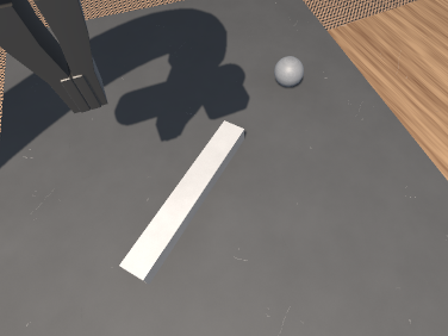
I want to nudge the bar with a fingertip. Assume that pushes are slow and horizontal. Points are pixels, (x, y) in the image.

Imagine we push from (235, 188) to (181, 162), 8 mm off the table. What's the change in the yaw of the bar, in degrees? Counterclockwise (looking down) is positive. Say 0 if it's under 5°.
36
